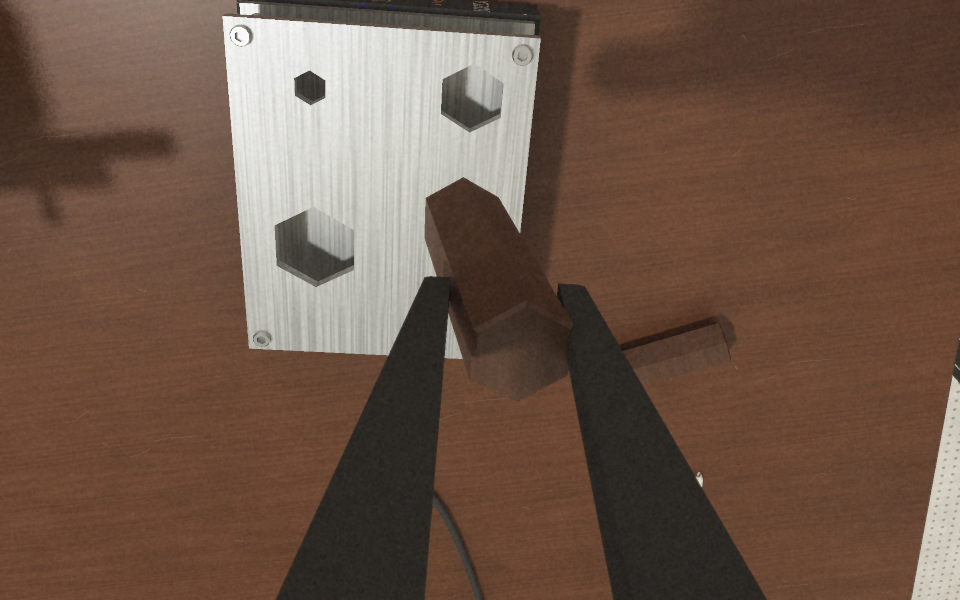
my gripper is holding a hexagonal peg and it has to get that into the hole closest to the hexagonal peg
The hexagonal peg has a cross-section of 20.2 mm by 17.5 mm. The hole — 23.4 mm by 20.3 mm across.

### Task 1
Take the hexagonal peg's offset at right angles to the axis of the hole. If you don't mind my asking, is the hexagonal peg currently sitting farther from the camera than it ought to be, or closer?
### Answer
farther
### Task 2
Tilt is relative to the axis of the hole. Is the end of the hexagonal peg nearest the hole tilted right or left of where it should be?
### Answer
left
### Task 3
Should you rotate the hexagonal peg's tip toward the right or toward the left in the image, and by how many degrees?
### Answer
Toward the right, 9°
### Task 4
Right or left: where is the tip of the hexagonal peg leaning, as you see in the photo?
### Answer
left
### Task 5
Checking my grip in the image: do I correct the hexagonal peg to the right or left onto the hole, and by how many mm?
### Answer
Right, 4 mm
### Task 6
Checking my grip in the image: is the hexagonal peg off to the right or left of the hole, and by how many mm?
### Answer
Left, 4 mm
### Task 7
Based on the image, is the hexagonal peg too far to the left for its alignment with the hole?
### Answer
Yes
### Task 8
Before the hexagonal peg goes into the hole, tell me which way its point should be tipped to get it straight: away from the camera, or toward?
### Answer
Toward
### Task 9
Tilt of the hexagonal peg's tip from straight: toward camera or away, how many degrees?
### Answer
Away, 2°
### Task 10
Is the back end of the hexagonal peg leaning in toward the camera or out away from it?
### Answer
toward
